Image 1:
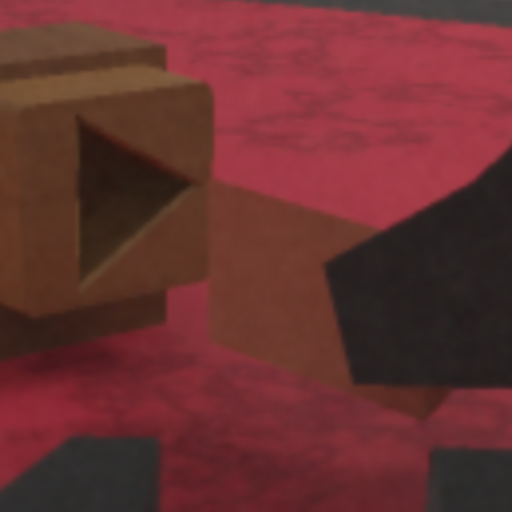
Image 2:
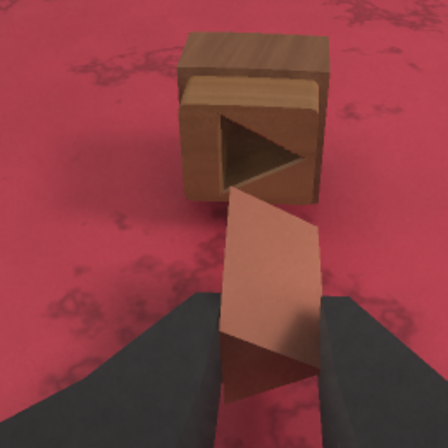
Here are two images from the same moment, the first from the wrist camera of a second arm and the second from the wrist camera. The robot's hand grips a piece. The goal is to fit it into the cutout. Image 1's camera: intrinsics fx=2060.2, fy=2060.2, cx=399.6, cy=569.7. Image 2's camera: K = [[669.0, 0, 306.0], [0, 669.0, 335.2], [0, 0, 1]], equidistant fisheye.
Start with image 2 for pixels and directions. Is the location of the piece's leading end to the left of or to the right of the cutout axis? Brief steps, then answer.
Leading end at (260, 225), cutout at (247, 156)
Gap along the axis ≈ 22.2 mm
Pushed straight in, it lands at (265, 168)
Its miss has a component of 18.9 px to the right
Scale that way ≈ 4.03 px/mm
Offset = 18.9 / 4.03 = 4.7 mm
So: right

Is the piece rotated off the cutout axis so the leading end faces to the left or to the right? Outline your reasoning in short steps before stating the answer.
Leading end at (260, 225)
30 mm back along its center line: (257, 326)
If it were straight, that would be at (251, 326)
The difference has a component of 6.5 px to the right
At about 5.14 px/mm, that's 6.5 / 5.14 = 1.3 mm
Its tail end leans asin(1.3 / 30) = 2° that way, so its leading end points to the left
So: left

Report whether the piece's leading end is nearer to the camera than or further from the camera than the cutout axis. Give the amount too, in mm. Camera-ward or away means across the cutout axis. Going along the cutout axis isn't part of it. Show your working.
Image 2: leading end at (260, 225), cutout at (247, 156)
Image 1: leading end at (244, 252), cutout at (120, 198)
Let g be the gap along the axis, d the offset away from image 2's camera, and s the offset to the right in image 2
s ≈ 4.7 mm
In image 2 it looks 15.1 mm out along the axis: 0.58 g + 0.82 d - 0.02 s = 15.1
In image 1 it looks 1.3 mm across the axis (down is positive): 0.95 d - 0.33 s = 1.3
Solving: g = 22.0 mm, d = 3.0 mm
So: further, 3.0 mm
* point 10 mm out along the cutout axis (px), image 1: (163, 213)
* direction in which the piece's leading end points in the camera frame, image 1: [-0.72, -0.32, 0.62]
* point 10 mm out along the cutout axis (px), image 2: (244, 180)
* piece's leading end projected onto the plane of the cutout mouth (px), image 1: (145, 217)

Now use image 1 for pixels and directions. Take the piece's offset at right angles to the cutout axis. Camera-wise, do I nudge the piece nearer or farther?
nearer

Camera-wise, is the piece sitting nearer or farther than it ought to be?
farther
